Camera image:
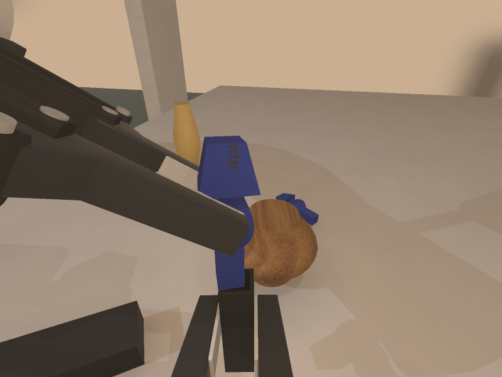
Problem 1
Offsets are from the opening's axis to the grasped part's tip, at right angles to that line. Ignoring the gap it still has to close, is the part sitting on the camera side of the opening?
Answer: Yes

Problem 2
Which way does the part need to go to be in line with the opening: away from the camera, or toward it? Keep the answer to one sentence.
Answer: It needs to go away from the camera.

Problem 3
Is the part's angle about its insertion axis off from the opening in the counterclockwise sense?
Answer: Yes.

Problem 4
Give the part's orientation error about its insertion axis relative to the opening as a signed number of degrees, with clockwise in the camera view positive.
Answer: -13.1°

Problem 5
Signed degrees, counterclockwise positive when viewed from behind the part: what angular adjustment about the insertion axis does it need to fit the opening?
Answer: -13.1

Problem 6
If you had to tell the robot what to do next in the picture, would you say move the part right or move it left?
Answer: I'd say move it right.

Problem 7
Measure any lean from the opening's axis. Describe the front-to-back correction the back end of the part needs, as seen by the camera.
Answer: Leaning toward the camera

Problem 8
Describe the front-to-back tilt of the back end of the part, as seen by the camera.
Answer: Leaning away from the camera

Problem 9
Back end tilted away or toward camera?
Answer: away
